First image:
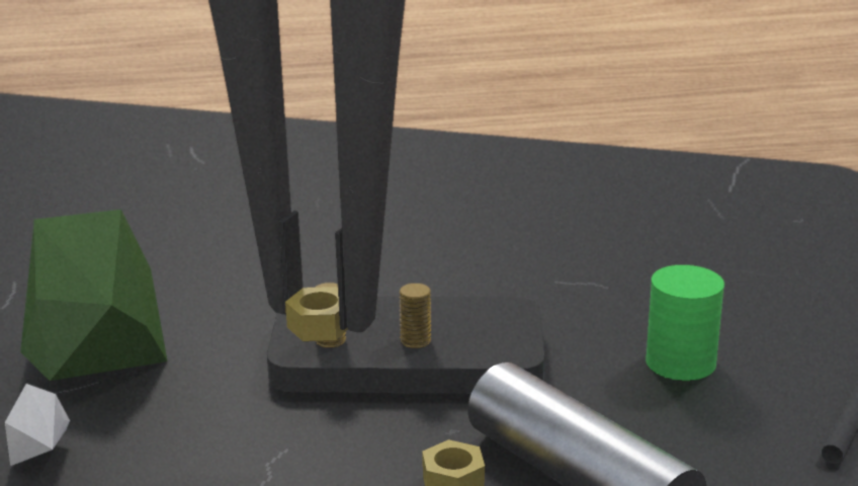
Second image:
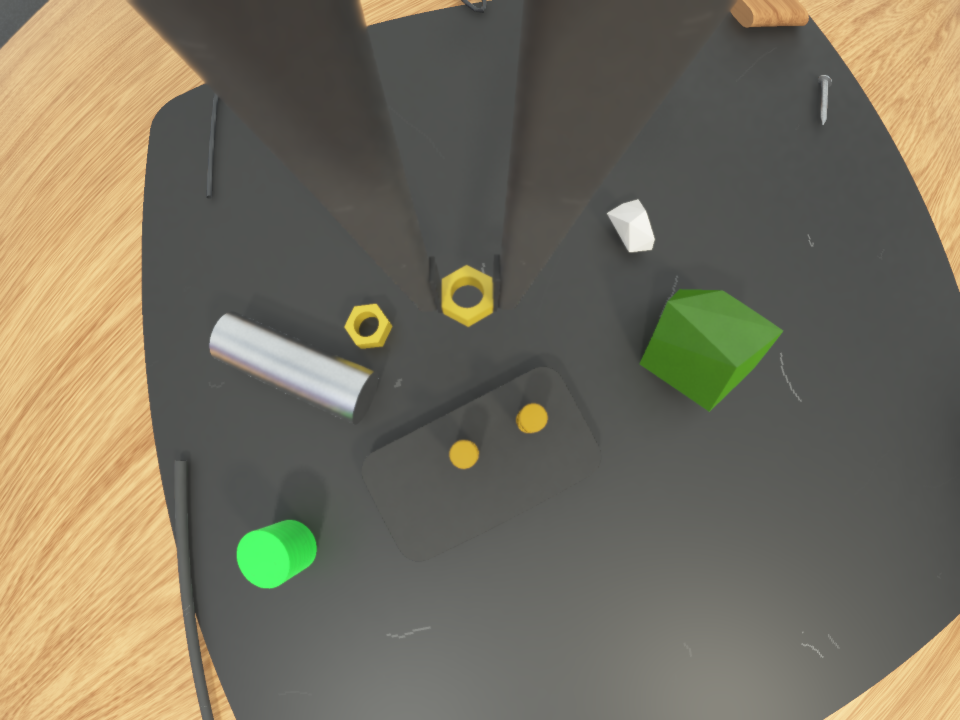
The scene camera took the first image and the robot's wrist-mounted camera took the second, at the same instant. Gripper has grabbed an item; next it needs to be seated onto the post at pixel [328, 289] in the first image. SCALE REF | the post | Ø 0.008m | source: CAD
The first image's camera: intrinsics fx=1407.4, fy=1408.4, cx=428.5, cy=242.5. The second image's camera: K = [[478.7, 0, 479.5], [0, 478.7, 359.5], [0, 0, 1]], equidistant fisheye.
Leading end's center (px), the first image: [320, 327]
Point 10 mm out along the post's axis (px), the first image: [326, 253]
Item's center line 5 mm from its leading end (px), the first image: [319, 307]
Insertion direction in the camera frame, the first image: [0.01, 0.90, 0.44]
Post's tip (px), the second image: [533, 417]
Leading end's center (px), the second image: [467, 300]
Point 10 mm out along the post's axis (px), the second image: [537, 415]
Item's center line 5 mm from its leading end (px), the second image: [467, 294]
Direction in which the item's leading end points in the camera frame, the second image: [0.00, 0.18, 0.98]
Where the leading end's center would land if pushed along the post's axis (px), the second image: [469, 309]
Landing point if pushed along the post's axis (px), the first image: [321, 362]

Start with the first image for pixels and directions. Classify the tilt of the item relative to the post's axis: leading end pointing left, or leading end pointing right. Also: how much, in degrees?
Right, 0.7°

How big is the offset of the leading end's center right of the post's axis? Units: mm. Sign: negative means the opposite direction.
-2.3

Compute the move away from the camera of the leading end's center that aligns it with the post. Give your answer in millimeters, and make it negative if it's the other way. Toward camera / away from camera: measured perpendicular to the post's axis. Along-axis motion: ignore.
+35.3

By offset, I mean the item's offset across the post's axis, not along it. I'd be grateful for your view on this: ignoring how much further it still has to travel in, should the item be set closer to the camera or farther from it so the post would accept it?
farther
